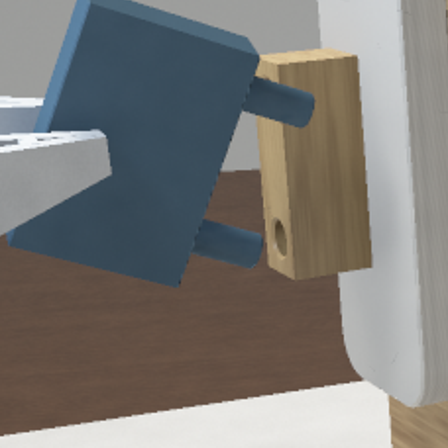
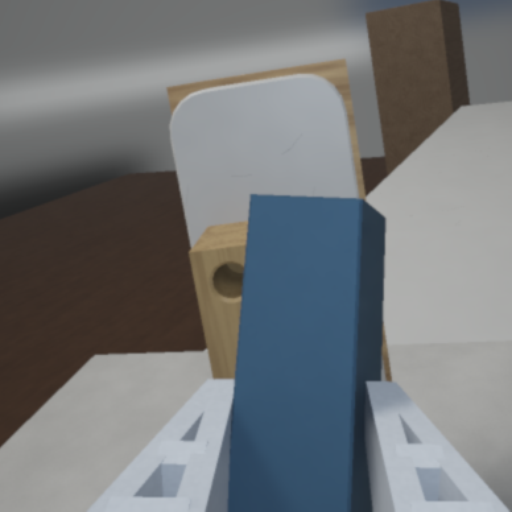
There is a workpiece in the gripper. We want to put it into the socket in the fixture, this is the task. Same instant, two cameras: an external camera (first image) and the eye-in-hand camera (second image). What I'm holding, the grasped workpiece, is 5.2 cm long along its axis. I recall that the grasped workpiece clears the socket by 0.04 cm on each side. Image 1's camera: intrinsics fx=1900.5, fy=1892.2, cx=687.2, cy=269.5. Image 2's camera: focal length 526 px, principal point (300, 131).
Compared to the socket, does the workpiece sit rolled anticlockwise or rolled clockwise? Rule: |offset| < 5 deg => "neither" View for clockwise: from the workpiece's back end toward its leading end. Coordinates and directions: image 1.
Clockwise

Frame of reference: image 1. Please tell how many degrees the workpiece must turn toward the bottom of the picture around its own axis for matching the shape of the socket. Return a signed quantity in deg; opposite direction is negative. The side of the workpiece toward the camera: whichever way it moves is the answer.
-9.5
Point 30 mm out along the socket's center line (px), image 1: (145, 185)
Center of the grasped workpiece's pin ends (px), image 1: (283, 182)
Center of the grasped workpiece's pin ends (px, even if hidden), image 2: (352, 345)
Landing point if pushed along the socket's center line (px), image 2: (350, 327)

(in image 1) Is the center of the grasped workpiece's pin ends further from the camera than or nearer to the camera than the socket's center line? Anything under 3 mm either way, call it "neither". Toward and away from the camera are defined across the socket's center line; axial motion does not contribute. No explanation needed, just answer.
Nearer

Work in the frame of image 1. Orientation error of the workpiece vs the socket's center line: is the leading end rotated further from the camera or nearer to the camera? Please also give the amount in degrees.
3.4 deg nearer

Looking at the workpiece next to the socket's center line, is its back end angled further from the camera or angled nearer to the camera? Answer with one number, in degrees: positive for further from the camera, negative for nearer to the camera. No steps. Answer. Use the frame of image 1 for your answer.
3.4
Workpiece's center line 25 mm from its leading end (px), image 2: (330, 367)
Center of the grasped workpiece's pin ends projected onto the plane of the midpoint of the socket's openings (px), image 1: (315, 177)
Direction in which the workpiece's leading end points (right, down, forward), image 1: [0.85, 0.25, 0.46]
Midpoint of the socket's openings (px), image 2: (242, 349)
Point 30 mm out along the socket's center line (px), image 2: (216, 438)

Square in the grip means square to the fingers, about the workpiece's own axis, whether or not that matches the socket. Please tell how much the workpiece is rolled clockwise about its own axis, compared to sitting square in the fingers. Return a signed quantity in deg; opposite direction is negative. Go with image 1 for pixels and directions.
3.2
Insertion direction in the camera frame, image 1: [0.84, -0.16, 0.52]

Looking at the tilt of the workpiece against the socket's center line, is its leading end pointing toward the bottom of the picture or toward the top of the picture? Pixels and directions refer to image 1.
Down

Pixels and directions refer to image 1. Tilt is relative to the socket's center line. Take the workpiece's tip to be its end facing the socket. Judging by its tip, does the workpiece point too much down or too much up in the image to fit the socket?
down
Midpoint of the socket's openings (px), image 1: (272, 168)

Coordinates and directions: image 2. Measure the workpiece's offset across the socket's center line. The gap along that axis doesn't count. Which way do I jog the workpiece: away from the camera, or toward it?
away

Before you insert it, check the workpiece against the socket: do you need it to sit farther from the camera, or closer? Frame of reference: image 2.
Farther
